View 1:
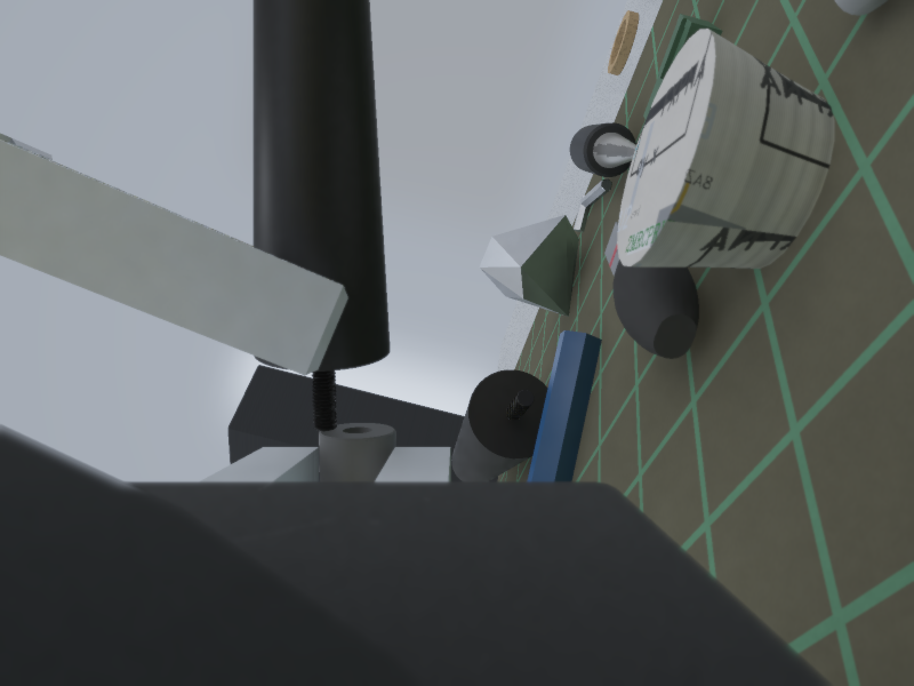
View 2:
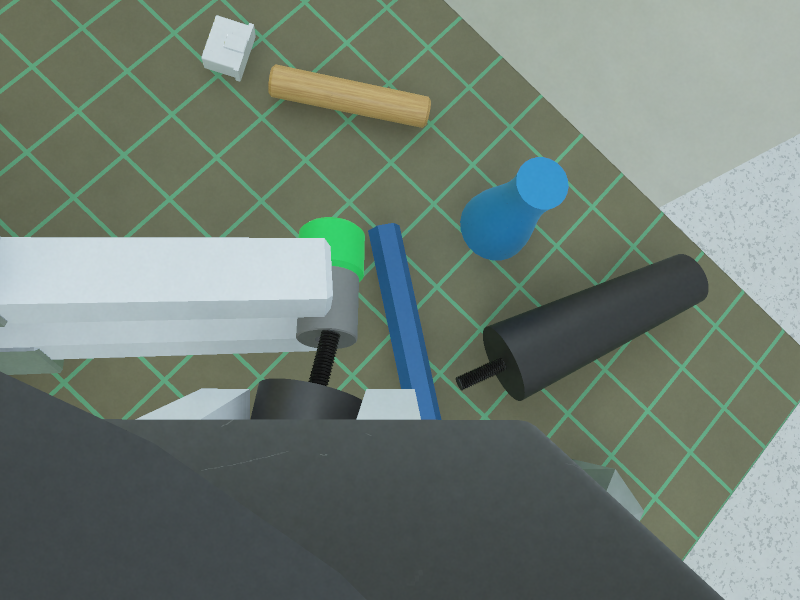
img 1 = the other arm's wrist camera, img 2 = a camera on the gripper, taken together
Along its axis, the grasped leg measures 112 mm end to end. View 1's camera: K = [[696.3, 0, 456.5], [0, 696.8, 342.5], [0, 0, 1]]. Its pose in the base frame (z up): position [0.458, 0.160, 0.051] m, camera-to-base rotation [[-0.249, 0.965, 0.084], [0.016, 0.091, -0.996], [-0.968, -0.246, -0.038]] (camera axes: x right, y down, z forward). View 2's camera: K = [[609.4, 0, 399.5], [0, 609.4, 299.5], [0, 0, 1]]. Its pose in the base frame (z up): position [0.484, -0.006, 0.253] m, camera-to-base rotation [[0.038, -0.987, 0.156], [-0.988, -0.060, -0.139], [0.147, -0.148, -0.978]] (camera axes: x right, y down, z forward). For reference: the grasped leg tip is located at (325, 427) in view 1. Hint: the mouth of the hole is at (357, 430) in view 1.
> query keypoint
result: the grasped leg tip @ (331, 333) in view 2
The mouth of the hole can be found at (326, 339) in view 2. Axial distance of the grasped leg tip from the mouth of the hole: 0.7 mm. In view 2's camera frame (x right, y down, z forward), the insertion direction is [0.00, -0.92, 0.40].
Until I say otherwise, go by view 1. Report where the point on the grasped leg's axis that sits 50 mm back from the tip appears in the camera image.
(319, 225)
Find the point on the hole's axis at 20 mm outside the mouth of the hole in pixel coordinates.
(356, 350)
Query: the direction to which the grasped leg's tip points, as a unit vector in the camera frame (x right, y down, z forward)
[-0.02, 0.96, 0.27]
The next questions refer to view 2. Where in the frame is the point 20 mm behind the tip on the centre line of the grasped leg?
(314, 397)
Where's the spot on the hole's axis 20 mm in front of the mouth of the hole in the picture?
(323, 403)
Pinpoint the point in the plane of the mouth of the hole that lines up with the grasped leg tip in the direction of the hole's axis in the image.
(331, 330)
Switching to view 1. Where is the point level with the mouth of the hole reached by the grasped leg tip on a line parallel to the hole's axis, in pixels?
(325, 429)
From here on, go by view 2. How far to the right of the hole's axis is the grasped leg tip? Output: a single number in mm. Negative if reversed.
1.2
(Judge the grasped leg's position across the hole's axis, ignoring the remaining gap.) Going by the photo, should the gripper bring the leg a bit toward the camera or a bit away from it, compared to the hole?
A bit away from the camera, 8.1 mm.
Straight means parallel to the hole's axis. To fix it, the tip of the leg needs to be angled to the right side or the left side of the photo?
It needs to be angled to the left side.
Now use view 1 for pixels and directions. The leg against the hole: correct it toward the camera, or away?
toward the camera
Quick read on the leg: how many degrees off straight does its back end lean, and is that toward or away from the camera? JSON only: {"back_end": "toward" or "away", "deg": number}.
{"back_end": "toward", "deg": 11}
